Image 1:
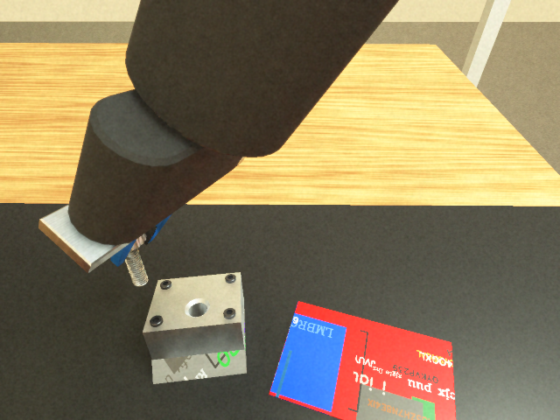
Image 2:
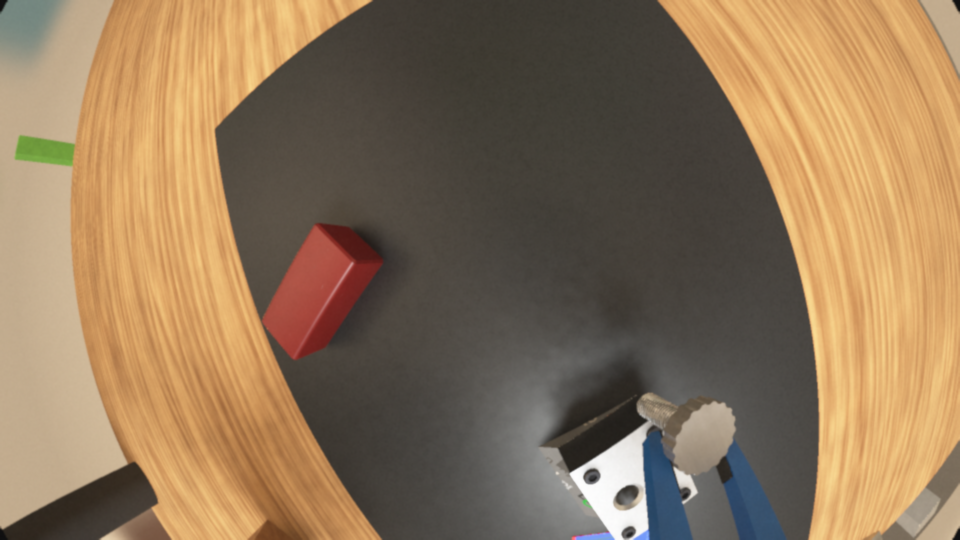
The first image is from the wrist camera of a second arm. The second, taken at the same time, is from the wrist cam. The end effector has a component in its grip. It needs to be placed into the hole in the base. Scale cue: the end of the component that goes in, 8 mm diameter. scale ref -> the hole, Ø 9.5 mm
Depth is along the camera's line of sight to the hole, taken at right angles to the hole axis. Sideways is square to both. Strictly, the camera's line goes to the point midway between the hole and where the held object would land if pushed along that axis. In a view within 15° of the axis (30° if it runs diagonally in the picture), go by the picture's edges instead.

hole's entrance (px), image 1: (197, 307)
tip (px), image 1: (141, 282)
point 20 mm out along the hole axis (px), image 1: (190, 277)
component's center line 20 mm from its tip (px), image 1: (130, 253)
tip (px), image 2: (647, 404)
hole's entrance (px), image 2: (628, 497)
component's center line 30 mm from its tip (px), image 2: (699, 435)
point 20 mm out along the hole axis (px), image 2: (651, 528)
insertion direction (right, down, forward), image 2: [0.00, 0.07, 1.00]
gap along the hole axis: 0.3 cm
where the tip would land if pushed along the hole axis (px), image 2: (643, 401)
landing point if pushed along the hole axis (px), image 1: (142, 286)
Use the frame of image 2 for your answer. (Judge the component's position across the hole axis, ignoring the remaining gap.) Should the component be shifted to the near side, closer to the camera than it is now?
No
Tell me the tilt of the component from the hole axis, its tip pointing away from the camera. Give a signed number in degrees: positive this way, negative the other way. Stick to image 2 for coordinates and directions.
1
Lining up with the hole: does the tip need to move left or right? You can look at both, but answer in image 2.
left
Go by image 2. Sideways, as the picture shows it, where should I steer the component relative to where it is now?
Further left
